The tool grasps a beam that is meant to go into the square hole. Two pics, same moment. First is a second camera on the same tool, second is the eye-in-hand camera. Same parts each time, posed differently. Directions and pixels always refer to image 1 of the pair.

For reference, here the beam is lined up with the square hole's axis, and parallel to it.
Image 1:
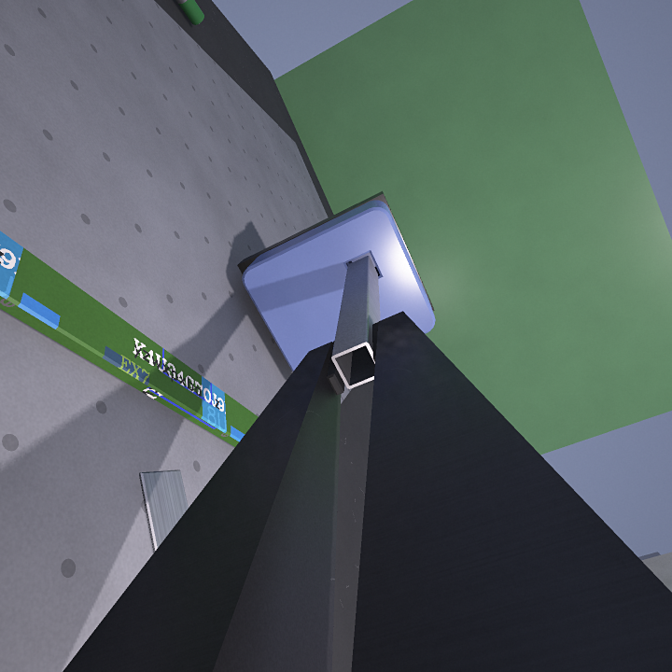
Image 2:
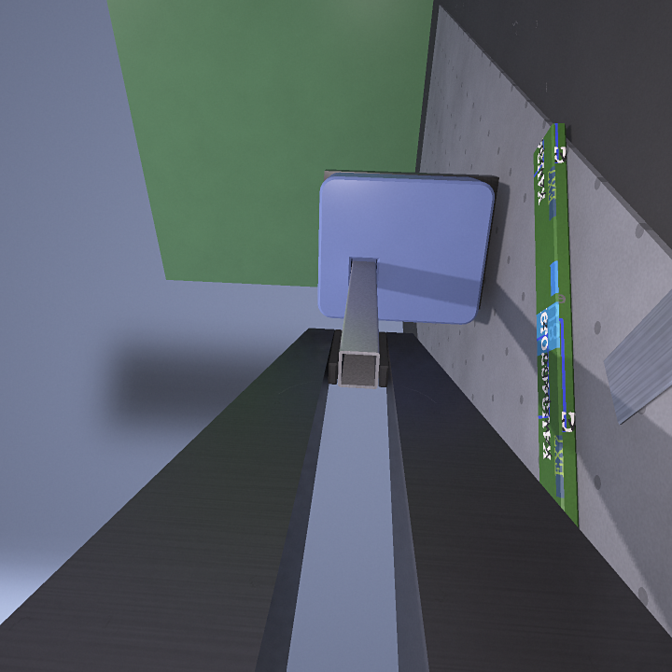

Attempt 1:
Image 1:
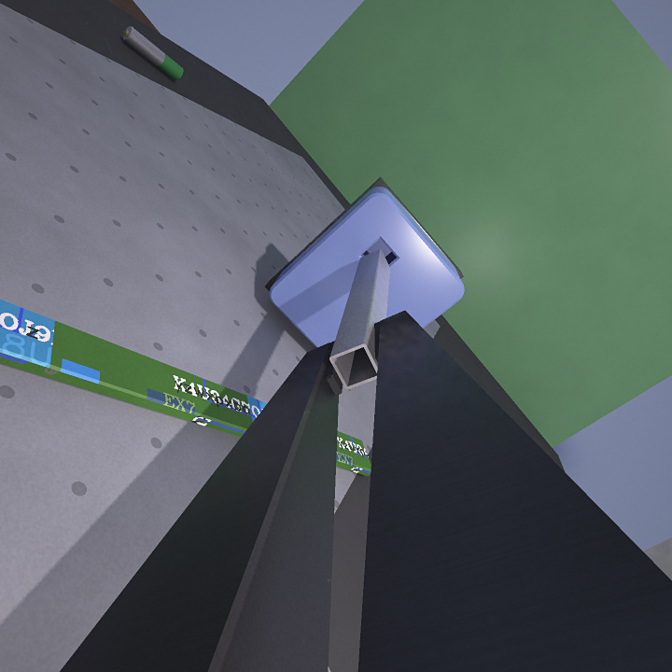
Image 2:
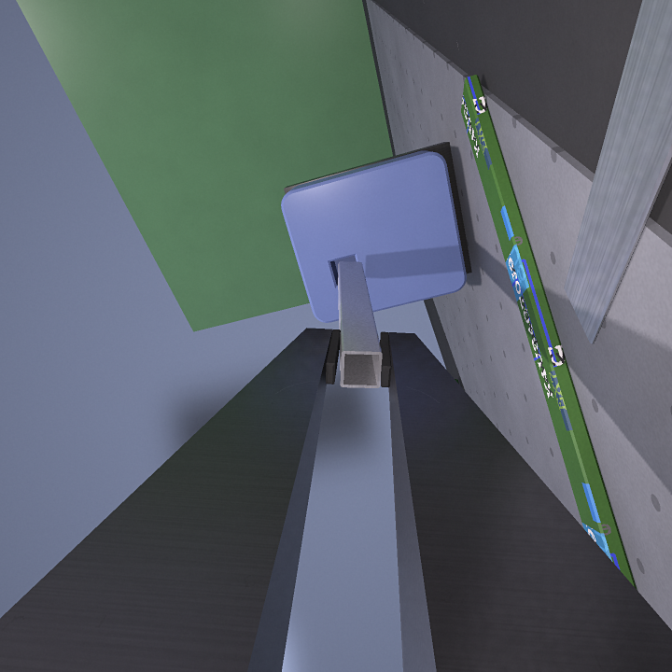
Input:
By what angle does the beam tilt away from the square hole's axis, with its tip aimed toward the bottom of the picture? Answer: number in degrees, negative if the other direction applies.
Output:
-1
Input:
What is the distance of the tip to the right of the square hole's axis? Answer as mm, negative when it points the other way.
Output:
-1.4
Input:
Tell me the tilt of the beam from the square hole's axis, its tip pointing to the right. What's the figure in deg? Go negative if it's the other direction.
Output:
+2
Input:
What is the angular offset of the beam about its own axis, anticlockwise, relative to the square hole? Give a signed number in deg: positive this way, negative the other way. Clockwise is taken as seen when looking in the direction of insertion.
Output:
-17
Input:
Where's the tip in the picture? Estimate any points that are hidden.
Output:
(375, 264)

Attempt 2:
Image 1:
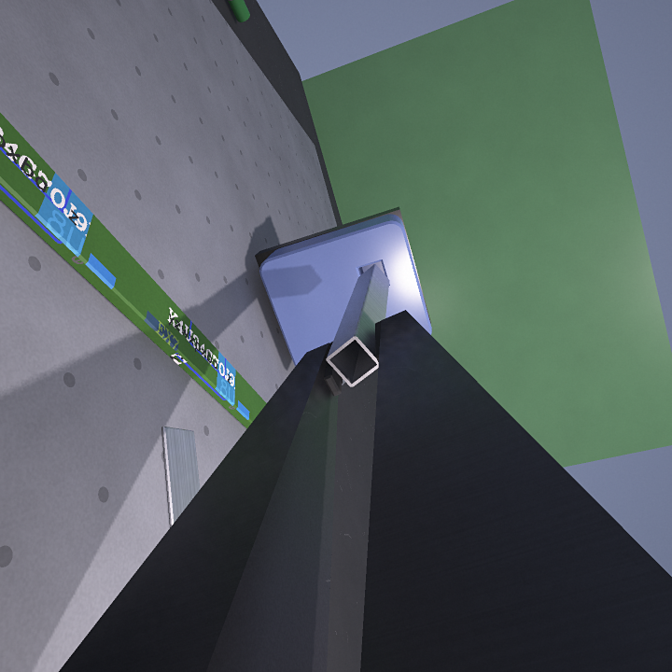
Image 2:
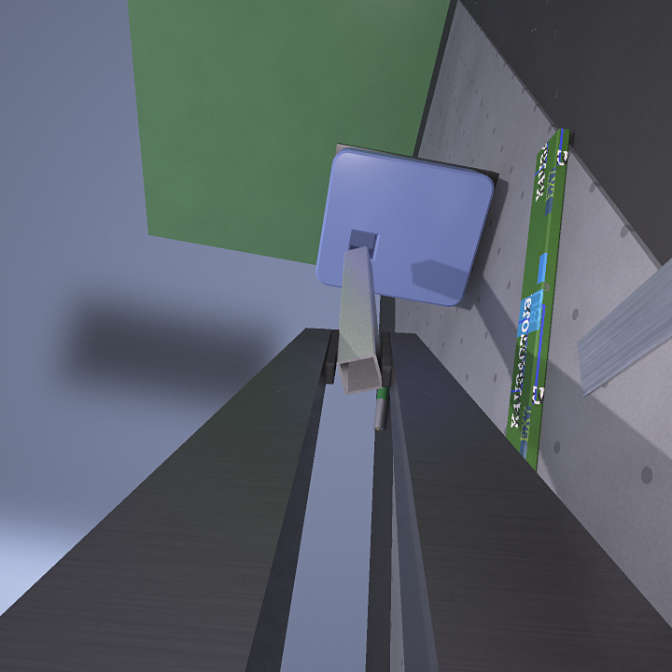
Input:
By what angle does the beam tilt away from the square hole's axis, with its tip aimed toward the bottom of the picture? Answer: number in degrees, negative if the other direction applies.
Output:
+2
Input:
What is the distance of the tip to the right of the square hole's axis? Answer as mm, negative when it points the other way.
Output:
+0.7
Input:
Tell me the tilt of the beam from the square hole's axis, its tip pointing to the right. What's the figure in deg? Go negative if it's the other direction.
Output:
+2
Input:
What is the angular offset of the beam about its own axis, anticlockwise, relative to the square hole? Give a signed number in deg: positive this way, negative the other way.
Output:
+24
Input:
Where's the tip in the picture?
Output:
(373, 279)

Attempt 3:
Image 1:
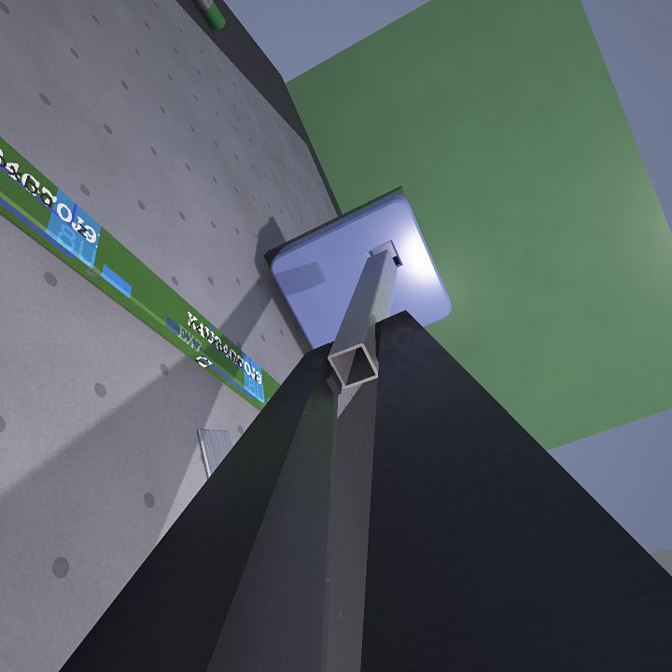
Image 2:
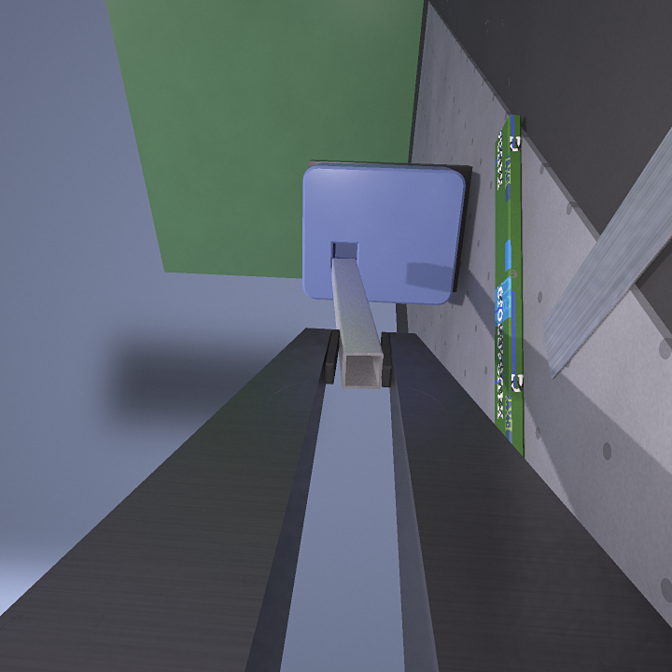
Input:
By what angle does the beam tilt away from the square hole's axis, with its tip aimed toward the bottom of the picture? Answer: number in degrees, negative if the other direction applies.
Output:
-2
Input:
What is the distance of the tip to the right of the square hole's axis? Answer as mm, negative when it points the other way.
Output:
-1.3
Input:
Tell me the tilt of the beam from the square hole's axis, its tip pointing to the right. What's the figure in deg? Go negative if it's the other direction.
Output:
+5
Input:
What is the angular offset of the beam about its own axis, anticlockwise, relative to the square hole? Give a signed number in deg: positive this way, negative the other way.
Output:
0
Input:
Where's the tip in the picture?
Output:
(382, 264)
